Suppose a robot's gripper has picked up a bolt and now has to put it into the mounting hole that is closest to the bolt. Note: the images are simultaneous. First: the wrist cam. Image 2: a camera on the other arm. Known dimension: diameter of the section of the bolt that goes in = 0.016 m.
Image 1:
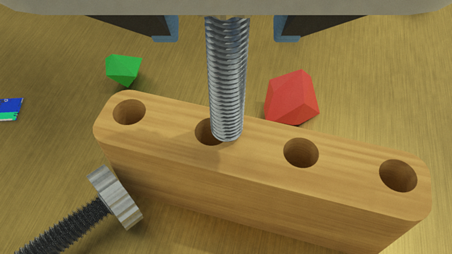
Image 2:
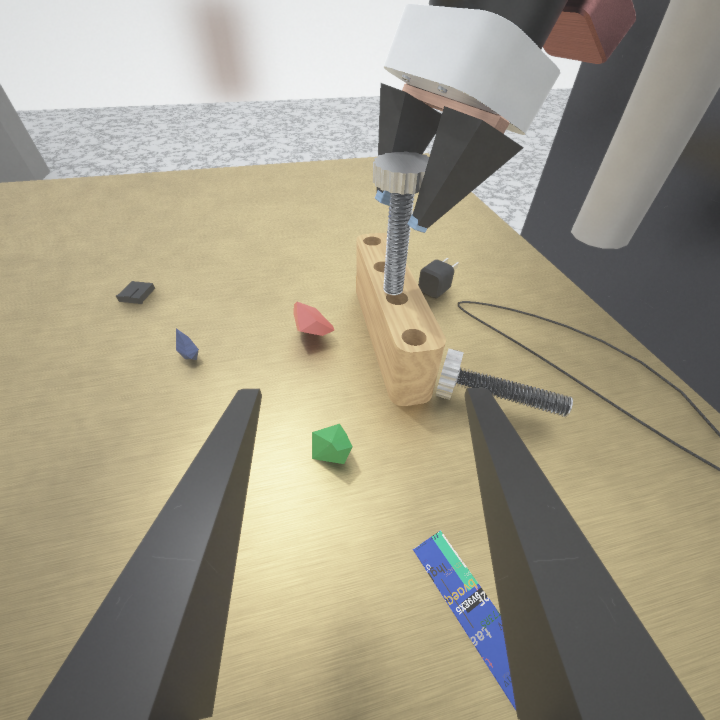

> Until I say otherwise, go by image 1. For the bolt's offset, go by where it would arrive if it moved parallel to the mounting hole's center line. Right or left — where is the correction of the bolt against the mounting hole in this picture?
Left
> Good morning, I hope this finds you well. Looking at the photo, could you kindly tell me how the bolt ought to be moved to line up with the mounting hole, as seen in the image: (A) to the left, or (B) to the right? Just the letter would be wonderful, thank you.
A
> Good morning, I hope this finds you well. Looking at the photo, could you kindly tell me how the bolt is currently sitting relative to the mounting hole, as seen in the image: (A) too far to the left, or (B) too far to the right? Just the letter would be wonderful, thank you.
B
